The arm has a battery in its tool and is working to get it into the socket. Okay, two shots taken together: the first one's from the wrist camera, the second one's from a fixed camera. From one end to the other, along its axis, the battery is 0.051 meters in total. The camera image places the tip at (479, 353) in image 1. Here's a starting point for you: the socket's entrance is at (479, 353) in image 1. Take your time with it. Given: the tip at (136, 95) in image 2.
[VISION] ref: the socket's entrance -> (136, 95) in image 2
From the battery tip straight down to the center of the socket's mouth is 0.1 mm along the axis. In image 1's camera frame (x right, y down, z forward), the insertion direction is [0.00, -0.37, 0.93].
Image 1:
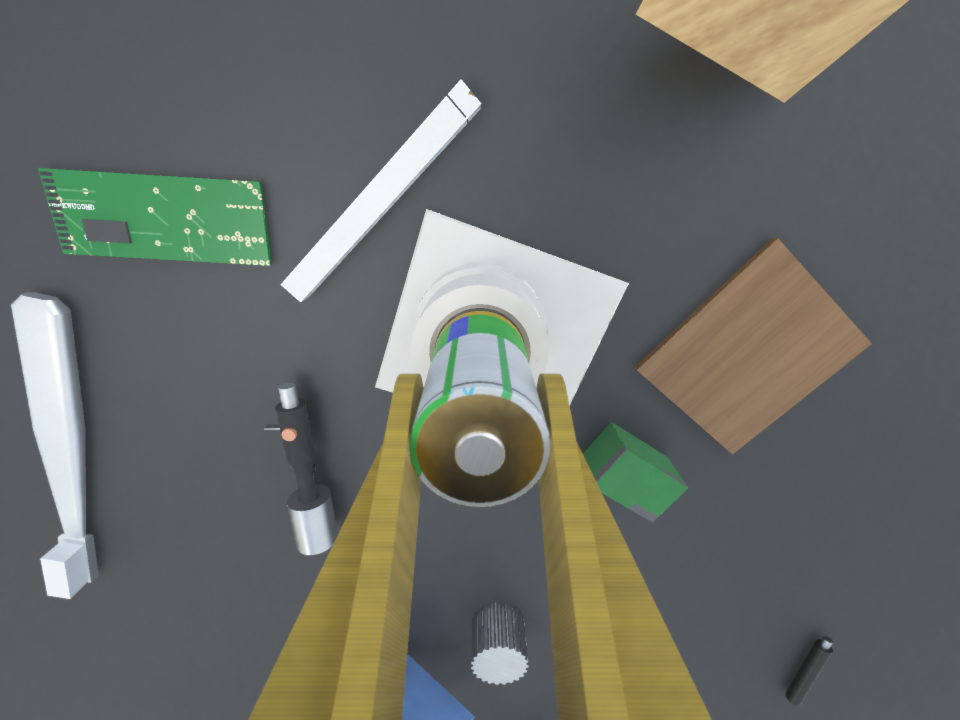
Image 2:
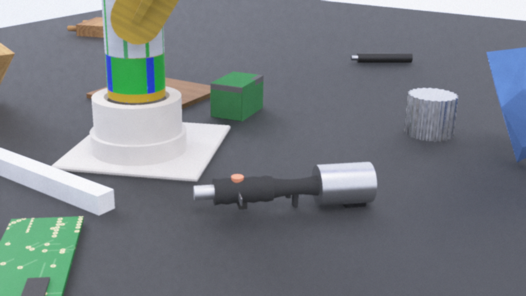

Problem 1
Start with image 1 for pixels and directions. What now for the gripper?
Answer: It's lined up and straight, so guide it straight in.
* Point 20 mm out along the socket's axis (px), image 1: (479, 382)
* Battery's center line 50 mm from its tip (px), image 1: (479, 451)
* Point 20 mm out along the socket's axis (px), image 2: (134, 52)
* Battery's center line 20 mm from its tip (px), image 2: (134, 52)
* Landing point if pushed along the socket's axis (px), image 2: (137, 95)
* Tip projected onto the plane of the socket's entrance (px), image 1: (479, 353)
